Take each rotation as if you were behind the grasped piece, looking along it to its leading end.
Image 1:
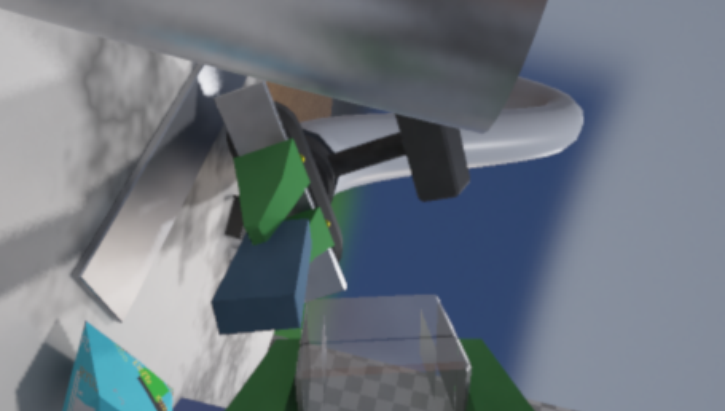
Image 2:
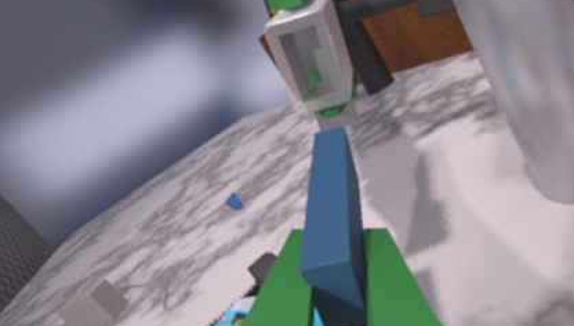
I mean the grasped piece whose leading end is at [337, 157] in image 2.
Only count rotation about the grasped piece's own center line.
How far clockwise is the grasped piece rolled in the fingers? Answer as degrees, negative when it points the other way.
-14
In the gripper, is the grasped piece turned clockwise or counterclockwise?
counterclockwise
